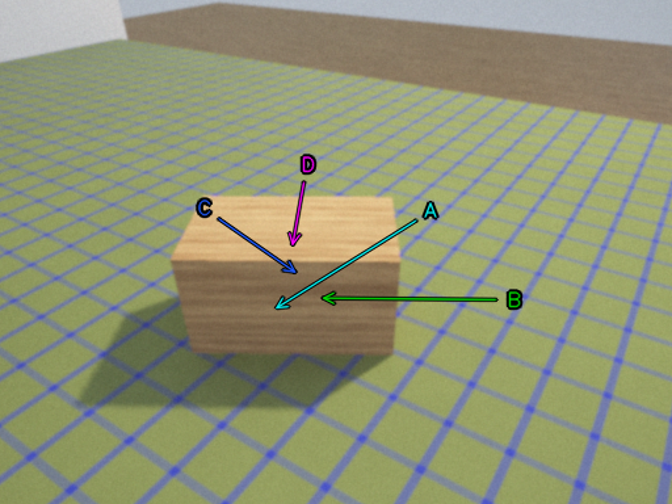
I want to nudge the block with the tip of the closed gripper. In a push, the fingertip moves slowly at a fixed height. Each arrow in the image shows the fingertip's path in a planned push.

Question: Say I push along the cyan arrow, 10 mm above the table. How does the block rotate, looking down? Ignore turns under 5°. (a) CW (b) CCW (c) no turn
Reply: a
